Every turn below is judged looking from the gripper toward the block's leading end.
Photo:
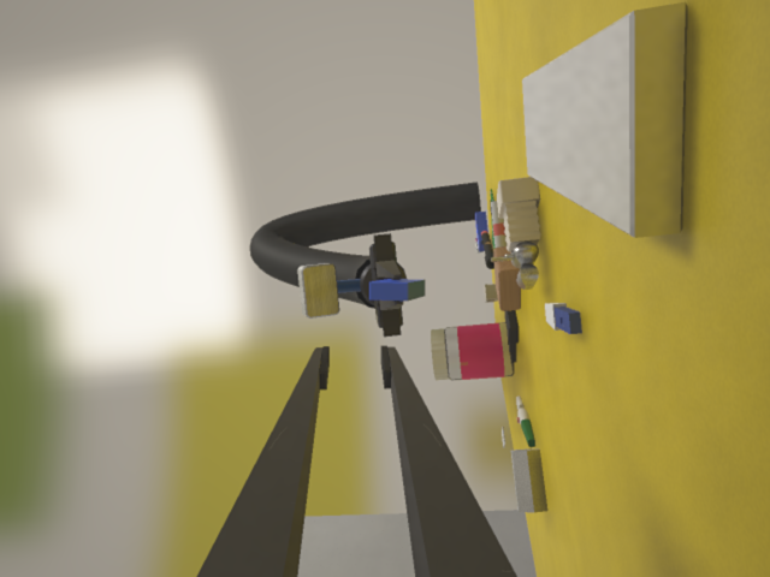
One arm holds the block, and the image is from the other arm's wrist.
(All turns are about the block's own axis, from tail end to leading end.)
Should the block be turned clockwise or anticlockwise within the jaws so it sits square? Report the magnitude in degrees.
Clockwise, 6 degrees
